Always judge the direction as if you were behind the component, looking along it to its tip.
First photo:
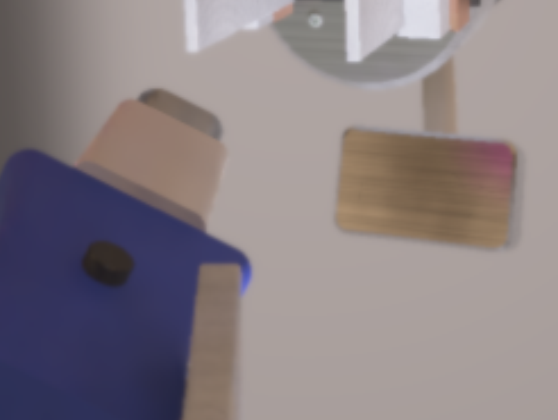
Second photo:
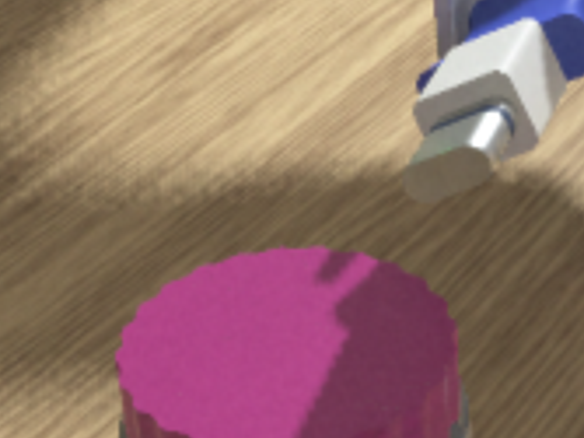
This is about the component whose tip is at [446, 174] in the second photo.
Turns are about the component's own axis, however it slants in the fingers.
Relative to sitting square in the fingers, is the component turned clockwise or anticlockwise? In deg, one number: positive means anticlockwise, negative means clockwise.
-26.4
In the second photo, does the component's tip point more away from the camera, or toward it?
Toward
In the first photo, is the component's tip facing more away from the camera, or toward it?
Away
